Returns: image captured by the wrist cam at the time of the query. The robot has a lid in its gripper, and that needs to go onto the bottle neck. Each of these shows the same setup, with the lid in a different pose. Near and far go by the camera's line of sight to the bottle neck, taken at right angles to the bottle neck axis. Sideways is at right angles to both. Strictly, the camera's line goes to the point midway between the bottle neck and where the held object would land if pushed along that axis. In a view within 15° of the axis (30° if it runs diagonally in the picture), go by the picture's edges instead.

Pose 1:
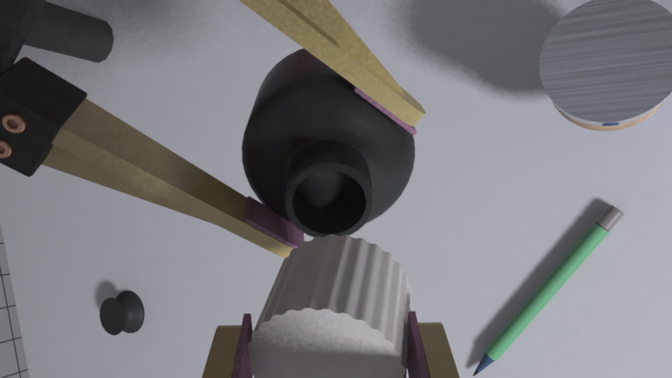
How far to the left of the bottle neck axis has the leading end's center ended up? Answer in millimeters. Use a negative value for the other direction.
-2.7

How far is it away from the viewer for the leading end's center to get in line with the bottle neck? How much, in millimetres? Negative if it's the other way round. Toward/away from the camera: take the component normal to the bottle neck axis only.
-7.9

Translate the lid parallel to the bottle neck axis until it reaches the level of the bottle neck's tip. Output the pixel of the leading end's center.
[340, 229]

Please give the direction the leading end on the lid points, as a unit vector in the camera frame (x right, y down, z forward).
[0.17, -0.48, 0.86]

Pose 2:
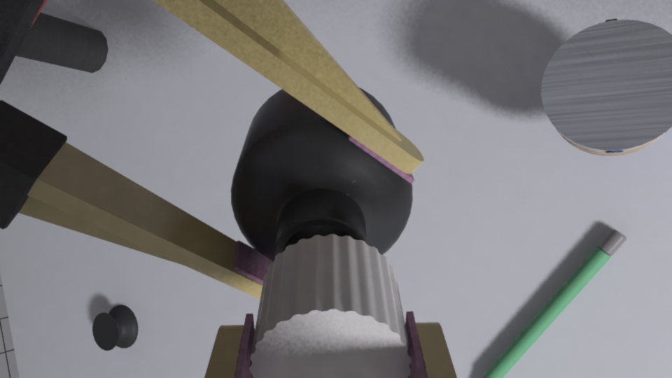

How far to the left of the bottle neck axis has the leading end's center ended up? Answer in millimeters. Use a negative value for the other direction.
-1.9

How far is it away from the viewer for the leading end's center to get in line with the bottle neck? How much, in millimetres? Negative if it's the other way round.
-0.3

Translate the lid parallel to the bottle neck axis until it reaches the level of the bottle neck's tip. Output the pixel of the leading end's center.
[329, 258]

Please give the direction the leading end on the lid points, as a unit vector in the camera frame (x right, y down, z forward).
[-0.01, -0.48, 0.88]

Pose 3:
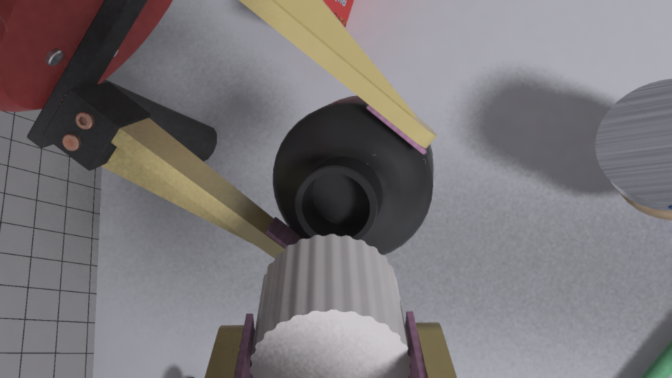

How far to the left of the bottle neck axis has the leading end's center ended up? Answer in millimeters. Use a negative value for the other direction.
-8.1

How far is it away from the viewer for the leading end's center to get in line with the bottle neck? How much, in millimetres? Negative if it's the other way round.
-7.4

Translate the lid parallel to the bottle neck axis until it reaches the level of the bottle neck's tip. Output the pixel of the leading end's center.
[349, 245]

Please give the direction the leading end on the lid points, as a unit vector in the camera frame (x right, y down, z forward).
[-0.02, -0.49, 0.87]

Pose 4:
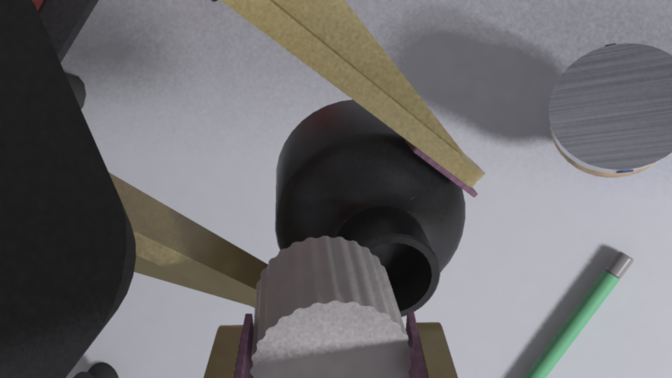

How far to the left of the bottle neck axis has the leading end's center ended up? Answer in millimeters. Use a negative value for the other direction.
14.9

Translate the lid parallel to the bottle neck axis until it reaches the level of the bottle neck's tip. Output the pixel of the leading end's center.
[323, 294]

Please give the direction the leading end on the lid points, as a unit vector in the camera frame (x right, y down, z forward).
[-0.10, -0.41, 0.91]

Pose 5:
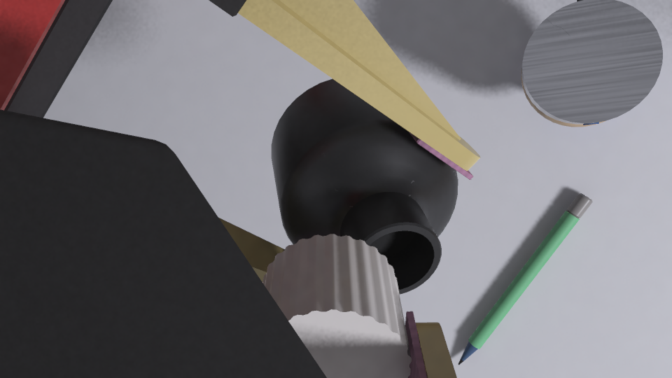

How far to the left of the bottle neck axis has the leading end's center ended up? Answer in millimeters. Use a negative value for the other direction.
16.3

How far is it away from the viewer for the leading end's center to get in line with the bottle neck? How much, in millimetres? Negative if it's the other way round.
6.4

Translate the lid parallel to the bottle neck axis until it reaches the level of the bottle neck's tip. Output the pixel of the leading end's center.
[323, 265]

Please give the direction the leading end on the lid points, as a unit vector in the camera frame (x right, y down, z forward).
[-0.02, -0.49, 0.87]

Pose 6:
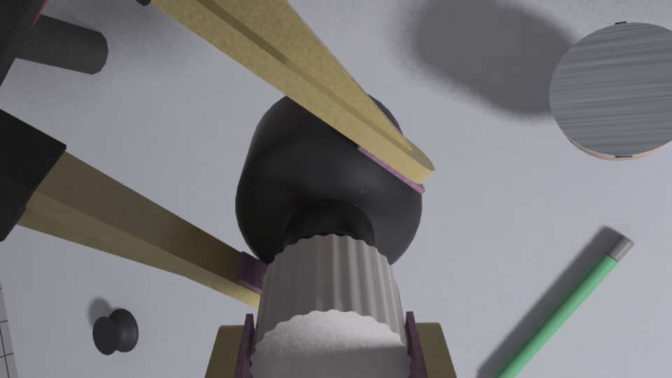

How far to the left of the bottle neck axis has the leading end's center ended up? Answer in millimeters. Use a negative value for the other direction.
0.0

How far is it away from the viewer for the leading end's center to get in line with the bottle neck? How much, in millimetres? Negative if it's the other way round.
0.0

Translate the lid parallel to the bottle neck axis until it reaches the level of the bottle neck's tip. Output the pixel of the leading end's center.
[329, 271]

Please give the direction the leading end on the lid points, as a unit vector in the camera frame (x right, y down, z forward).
[-0.02, -0.49, 0.87]

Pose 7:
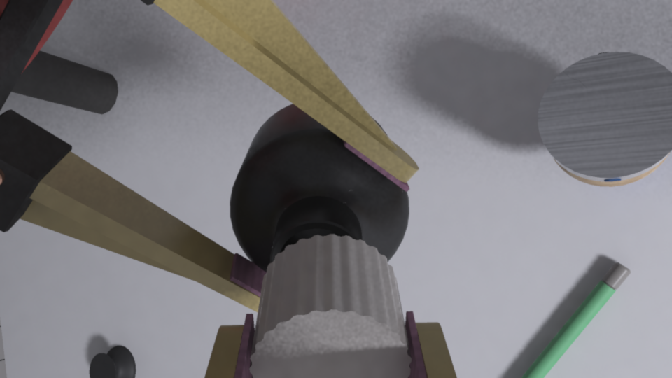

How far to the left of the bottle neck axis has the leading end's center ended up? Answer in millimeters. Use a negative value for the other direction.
-3.0

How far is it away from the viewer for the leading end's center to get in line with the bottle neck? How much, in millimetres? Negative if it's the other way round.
0.1

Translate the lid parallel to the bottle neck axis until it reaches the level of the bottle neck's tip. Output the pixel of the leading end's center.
[330, 262]

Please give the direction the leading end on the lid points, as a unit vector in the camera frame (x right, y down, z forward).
[-0.02, -0.49, 0.87]

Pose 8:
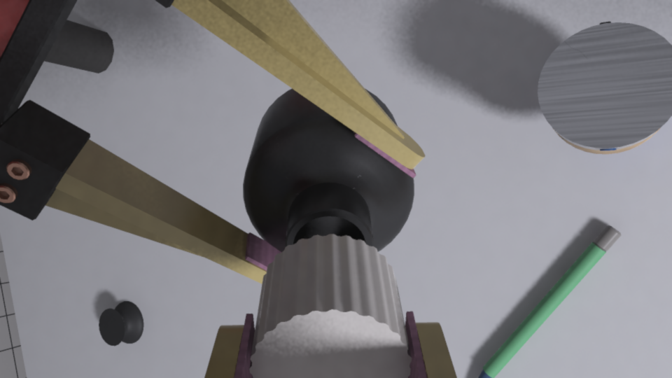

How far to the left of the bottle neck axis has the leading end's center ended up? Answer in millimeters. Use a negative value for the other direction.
0.1

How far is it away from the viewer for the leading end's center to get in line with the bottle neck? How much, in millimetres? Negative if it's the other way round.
2.6

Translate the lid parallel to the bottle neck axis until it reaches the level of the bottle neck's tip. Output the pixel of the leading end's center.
[329, 238]

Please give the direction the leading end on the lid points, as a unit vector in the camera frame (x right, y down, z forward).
[-0.02, -0.49, 0.87]
